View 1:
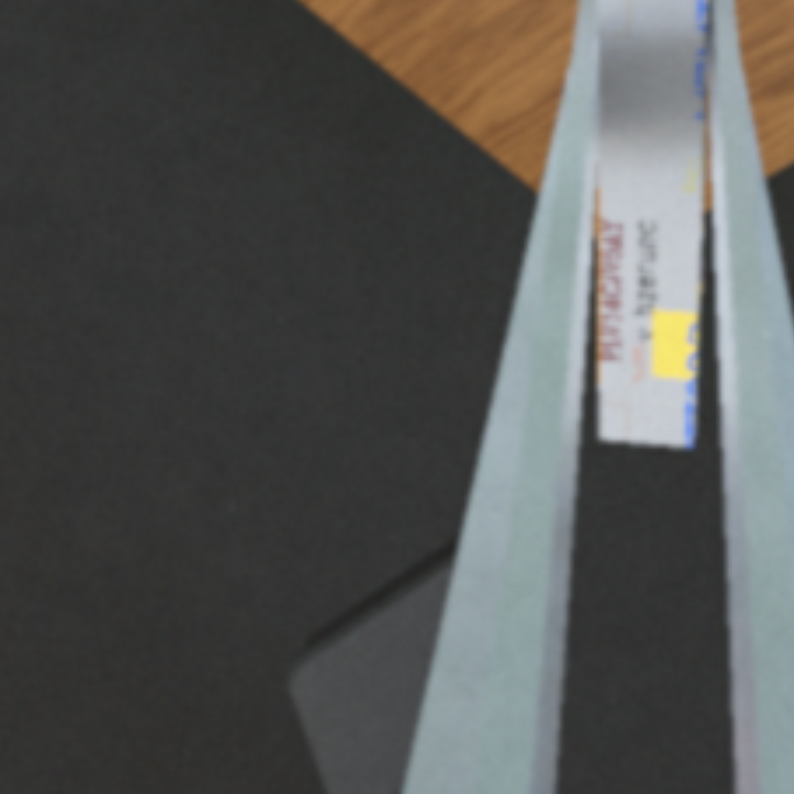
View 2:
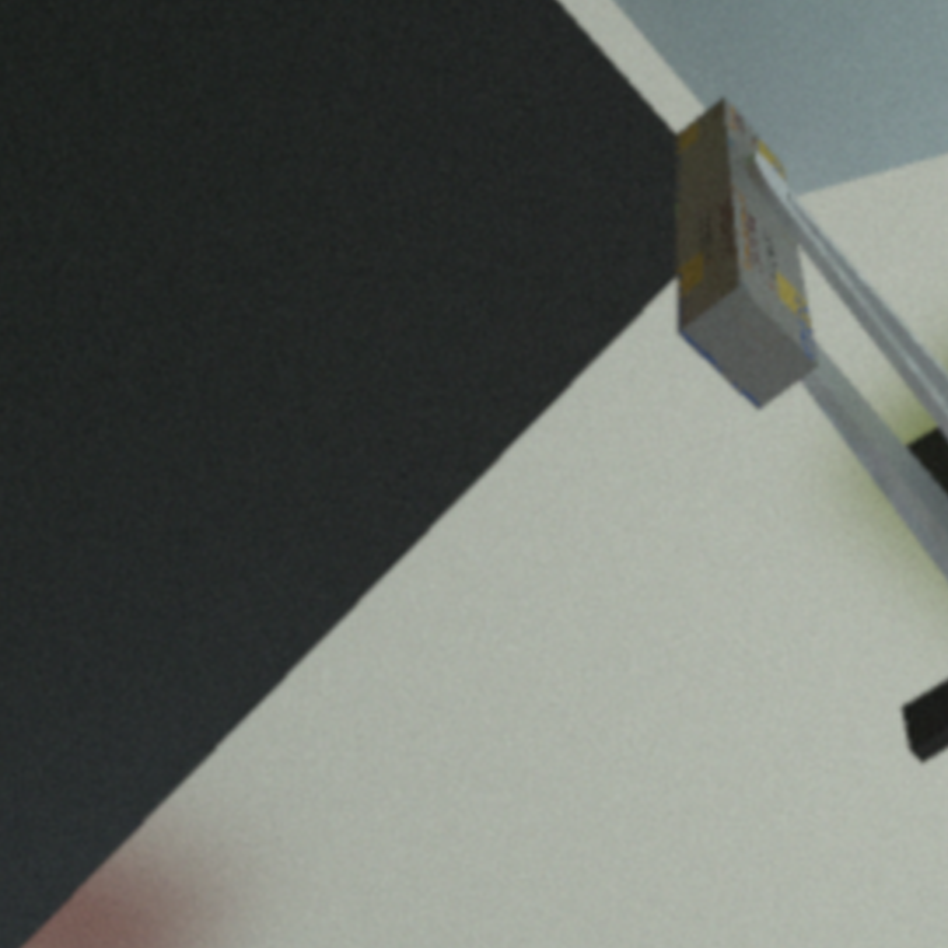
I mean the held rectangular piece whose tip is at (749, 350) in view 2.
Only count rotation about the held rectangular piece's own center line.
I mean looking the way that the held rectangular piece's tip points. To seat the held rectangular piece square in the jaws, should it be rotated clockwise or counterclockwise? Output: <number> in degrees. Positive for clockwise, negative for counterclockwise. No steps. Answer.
-4
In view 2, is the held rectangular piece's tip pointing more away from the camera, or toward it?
Toward
